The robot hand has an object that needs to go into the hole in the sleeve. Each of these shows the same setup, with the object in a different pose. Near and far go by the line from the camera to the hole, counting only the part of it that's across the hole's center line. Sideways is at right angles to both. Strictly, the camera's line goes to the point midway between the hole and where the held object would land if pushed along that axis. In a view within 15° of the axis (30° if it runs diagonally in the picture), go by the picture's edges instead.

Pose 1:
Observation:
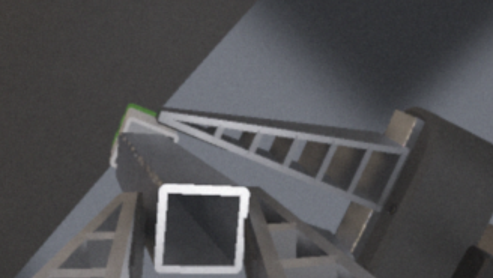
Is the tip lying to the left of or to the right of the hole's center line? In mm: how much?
1.8 mm left

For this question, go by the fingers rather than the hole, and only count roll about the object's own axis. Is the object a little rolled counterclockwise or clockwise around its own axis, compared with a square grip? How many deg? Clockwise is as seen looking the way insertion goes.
7° clockwise

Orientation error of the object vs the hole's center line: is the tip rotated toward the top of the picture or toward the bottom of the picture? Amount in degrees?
7° down

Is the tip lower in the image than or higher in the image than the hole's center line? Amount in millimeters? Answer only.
0.3 mm lower

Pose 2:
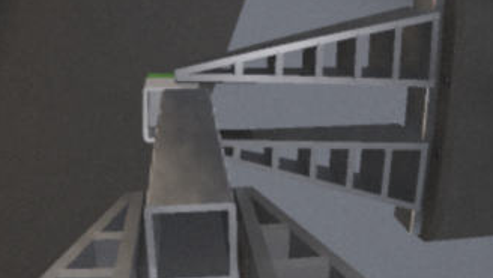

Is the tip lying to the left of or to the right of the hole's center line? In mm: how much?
6.2 mm right

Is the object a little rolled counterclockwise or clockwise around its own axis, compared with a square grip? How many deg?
0°

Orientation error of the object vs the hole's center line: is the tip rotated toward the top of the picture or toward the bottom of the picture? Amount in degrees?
1° up

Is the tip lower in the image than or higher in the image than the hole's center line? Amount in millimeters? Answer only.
1.8 mm higher

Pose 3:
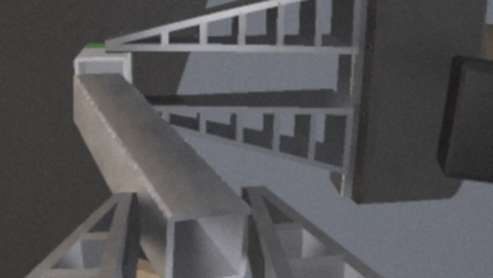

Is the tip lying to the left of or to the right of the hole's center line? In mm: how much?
1.2 mm right

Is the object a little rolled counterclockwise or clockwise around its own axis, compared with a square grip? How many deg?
6° clockwise

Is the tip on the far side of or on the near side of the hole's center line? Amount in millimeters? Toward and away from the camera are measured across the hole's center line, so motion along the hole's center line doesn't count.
1.5 mm to the near side

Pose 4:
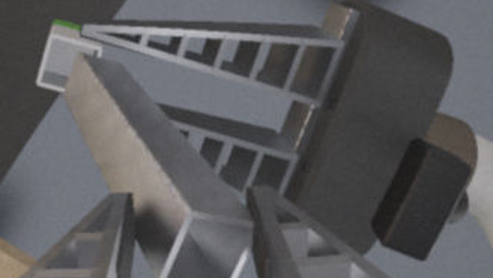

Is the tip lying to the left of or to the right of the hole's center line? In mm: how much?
10.0 mm right

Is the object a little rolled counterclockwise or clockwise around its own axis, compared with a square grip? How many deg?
26° clockwise

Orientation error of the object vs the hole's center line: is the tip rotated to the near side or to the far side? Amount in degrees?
2° to the near side

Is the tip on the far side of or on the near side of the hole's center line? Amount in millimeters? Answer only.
1.1 mm to the far side

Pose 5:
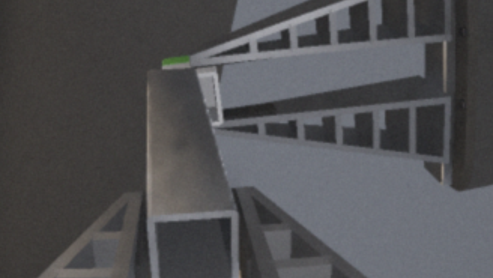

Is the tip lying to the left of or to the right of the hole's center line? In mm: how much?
7.8 mm left

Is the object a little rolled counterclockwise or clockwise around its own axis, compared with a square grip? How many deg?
0°

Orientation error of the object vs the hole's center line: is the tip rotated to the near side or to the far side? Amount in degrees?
0°

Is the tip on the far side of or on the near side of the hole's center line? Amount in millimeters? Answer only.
5.5 mm to the near side

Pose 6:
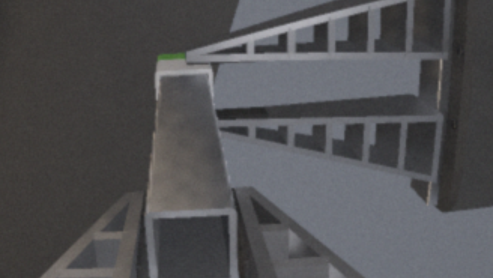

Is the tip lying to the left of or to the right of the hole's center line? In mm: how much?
0.0 mm

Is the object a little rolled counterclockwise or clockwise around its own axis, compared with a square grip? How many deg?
0°

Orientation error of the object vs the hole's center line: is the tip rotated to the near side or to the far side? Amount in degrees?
0°

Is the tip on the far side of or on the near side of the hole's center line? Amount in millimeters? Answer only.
0.0 mm

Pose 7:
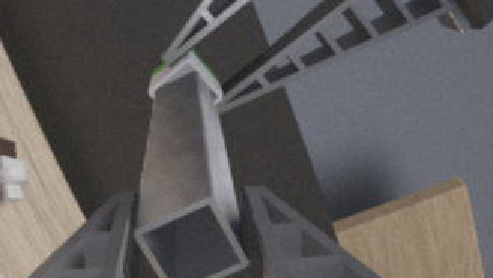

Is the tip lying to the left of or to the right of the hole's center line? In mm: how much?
0.1 mm right

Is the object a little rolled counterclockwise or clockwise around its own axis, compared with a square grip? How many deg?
24° counterclockwise

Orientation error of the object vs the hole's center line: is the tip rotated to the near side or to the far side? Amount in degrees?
0°

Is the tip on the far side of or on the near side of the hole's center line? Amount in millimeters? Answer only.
0.0 mm

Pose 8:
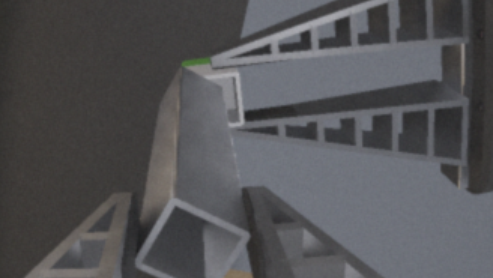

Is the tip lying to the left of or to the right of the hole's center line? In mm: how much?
9.1 mm left

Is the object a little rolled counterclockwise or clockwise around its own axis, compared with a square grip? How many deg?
31° clockwise

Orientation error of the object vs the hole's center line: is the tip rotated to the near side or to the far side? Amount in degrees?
0°

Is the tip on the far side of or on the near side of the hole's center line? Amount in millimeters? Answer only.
4.4 mm to the near side
